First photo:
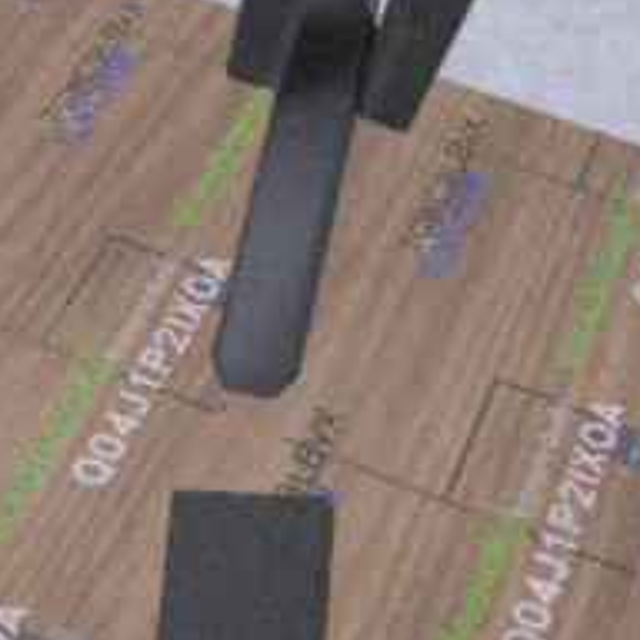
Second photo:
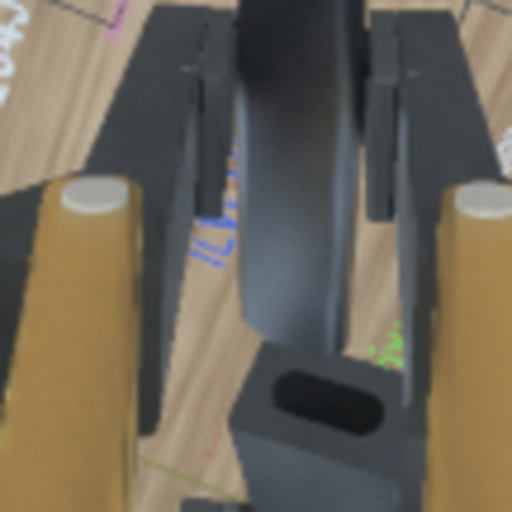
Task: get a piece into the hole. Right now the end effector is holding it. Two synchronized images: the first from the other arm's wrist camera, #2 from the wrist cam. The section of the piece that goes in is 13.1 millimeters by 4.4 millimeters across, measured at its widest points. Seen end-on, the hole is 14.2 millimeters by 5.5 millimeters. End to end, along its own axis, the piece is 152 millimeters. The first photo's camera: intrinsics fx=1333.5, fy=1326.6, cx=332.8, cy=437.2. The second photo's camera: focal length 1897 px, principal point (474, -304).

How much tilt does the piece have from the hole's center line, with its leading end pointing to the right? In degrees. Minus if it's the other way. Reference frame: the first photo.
-7

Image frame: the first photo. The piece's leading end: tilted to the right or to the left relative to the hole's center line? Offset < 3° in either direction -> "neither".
Left

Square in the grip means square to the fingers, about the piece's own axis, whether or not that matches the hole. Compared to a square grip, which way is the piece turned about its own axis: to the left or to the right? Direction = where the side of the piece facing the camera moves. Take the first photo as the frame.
Left

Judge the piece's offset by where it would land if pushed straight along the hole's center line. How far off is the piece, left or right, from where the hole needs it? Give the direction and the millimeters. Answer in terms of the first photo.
2 mm left

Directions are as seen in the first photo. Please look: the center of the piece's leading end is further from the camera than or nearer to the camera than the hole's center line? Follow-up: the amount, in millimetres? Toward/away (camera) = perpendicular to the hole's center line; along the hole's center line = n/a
0 mm
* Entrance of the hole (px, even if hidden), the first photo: (255, 501)
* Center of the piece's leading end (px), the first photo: (248, 393)
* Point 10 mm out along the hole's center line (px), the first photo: (262, 431)
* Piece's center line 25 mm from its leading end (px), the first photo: (286, 231)
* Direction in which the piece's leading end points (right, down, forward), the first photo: [-0.21, 0.95, -0.22]
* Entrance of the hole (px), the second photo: (328, 402)
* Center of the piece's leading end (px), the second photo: (293, 339)
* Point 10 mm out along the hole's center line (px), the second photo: (319, 361)
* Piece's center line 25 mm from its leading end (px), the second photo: (296, 227)
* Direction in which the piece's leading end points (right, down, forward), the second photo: [-0.08, 0.70, 0.71]
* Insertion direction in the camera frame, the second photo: [0.05, 0.73, 0.68]
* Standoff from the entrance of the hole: 15 mm
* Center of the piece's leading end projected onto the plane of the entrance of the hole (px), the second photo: (307, 403)
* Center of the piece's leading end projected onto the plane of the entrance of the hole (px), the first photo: (238, 499)

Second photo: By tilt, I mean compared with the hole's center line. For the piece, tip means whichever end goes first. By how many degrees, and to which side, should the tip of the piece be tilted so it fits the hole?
6° to the right

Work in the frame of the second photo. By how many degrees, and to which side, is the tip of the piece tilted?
6° to the left
